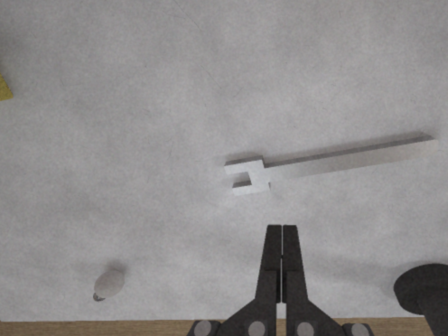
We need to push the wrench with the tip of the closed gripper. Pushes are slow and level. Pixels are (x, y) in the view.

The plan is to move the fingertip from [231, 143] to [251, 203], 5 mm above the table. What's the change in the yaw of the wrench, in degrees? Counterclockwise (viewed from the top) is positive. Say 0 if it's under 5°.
29
